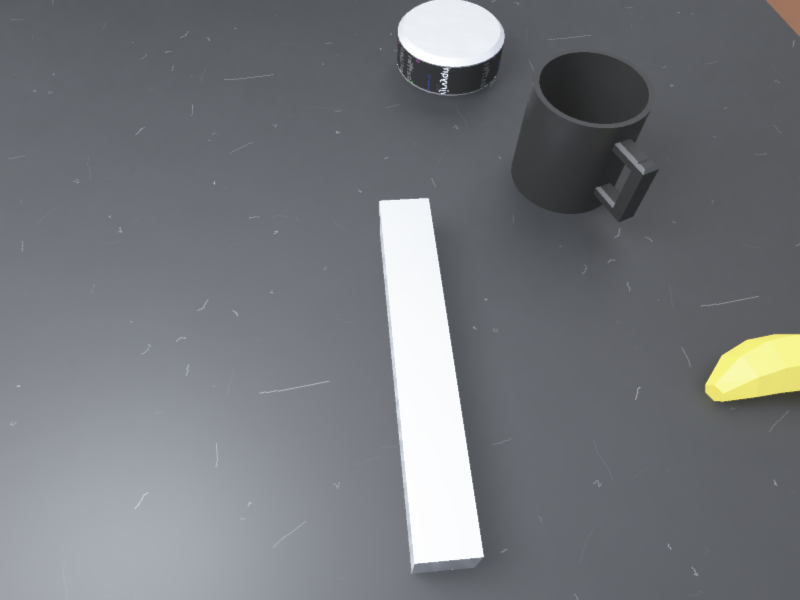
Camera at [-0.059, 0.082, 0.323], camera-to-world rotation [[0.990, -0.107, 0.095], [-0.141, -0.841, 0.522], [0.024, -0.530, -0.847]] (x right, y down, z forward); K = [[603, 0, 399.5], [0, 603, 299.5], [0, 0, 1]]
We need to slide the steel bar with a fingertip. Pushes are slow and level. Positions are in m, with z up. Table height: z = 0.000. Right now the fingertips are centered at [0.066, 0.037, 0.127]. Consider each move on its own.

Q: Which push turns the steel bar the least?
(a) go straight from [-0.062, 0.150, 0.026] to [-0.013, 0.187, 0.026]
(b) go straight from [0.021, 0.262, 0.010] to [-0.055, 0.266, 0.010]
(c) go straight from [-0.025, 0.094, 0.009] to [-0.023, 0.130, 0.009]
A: (c)
